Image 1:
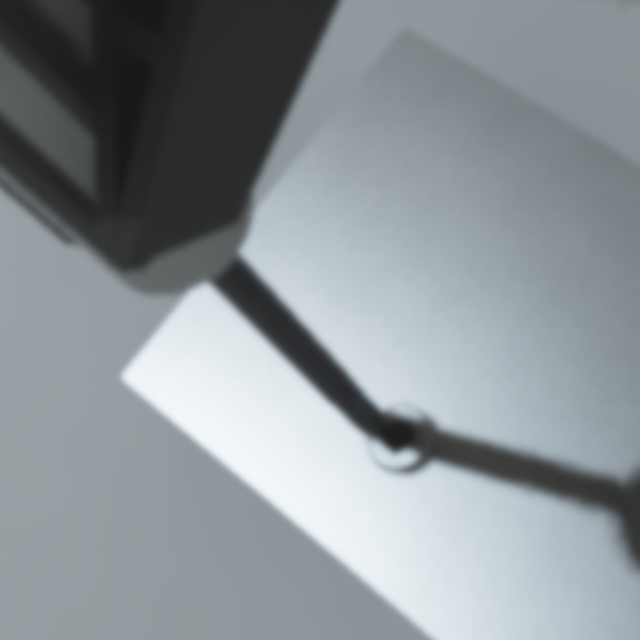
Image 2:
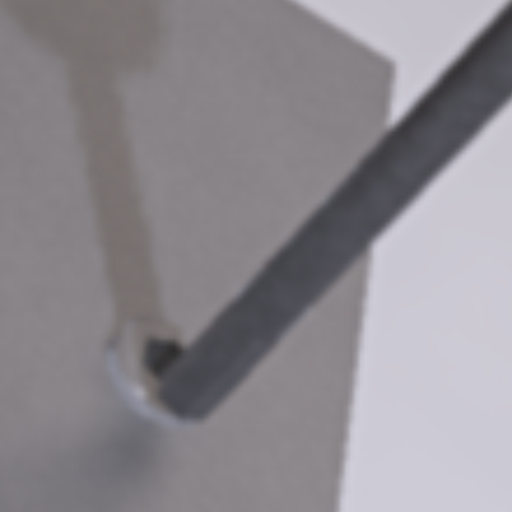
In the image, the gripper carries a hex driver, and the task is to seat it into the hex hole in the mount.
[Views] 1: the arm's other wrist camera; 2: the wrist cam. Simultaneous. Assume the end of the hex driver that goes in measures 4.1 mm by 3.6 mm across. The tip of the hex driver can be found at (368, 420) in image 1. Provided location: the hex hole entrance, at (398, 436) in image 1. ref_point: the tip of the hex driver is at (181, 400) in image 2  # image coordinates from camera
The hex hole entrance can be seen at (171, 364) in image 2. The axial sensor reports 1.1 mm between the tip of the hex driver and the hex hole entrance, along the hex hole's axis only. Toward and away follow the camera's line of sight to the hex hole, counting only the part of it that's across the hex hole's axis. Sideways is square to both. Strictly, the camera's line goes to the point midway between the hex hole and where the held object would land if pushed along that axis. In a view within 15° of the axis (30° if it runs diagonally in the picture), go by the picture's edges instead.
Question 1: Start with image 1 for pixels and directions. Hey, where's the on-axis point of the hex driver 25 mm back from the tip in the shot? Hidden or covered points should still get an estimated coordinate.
(292, 339)
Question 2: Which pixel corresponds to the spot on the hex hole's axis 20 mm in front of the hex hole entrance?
(338, 374)
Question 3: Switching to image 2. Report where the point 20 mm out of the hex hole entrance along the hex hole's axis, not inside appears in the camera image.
(335, 195)
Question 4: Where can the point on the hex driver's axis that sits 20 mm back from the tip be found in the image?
(345, 225)
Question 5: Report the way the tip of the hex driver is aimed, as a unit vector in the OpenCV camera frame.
[-0.64, 0.52, 0.57]
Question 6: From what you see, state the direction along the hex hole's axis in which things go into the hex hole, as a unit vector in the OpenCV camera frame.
[-0.65, 0.50, 0.57]
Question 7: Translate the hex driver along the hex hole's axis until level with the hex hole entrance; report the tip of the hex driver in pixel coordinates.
(172, 408)
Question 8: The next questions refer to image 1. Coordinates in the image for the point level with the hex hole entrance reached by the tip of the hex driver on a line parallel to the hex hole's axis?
(371, 423)
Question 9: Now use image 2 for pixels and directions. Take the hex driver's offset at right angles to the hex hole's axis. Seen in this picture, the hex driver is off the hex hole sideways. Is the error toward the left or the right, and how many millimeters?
Toward the right, 2.1 mm
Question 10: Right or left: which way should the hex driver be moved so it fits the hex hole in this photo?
left
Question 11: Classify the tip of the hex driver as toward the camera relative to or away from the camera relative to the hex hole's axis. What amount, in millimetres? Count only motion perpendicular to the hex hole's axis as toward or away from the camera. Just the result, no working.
Toward, 3.1 mm
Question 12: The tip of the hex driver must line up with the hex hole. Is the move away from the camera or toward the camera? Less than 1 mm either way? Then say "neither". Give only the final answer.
Away
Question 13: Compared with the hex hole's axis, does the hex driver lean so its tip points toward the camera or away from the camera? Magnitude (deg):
0°
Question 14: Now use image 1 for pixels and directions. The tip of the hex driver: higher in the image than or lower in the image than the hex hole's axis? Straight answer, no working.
Higher
